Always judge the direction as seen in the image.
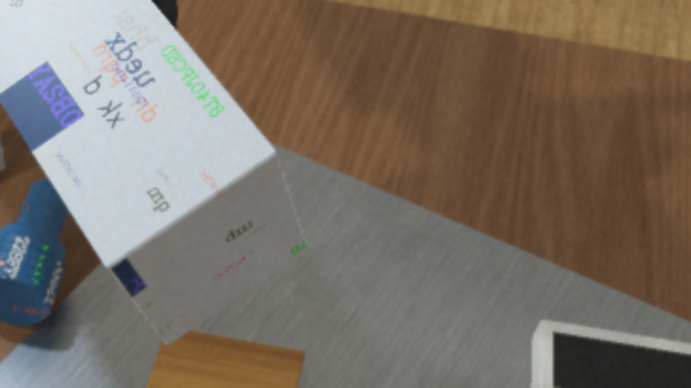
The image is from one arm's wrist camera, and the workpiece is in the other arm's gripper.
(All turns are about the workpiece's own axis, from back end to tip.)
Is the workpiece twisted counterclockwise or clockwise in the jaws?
counterclockwise
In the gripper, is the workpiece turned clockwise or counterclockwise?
counterclockwise
